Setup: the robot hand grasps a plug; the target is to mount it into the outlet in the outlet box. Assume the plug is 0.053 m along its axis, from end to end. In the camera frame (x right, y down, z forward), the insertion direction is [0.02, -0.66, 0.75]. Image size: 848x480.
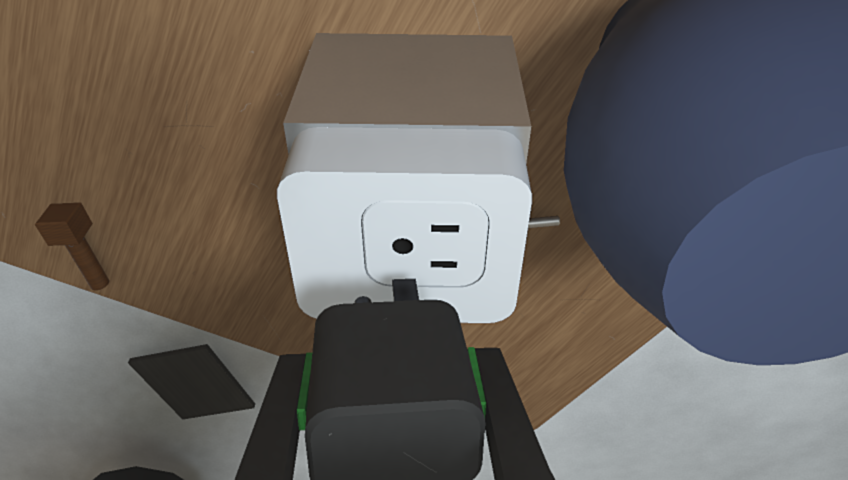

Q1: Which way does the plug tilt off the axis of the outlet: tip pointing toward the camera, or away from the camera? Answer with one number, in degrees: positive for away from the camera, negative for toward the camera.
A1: 14
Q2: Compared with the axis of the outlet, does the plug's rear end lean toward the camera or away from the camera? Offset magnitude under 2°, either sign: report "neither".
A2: Toward
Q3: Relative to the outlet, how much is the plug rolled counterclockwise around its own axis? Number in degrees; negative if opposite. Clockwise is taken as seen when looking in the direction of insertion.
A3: -1
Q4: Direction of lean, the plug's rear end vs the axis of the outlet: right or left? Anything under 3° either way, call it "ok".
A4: Right
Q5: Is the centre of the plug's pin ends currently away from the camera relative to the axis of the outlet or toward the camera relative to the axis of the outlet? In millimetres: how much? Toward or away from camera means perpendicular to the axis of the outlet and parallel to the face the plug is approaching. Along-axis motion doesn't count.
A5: 13.7 mm away
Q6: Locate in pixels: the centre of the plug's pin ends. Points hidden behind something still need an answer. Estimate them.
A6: [384, 301]
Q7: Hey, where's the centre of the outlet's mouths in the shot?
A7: [425, 246]
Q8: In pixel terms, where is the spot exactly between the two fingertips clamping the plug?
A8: [391, 358]
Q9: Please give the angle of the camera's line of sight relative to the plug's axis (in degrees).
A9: 34
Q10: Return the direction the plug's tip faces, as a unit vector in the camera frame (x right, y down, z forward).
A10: [-0.10, -0.47, 0.88]
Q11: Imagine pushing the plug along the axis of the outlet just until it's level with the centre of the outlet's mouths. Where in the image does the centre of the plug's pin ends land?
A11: [386, 281]
